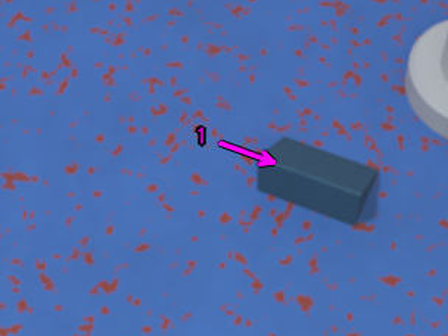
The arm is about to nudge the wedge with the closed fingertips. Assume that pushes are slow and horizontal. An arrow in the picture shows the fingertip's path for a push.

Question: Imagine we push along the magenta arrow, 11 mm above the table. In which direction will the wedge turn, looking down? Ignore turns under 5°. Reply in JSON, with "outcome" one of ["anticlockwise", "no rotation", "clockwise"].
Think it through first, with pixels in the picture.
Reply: The push goes from [220, 143] to [273, 162].
In the picture, it goes mostly right.
The center of mass is at [315, 178].
The push's line passes through the center of mass.
Pushing right, through the center of mass, slides it with almost no turn.
Answer: {"outcome": "no rotation"}
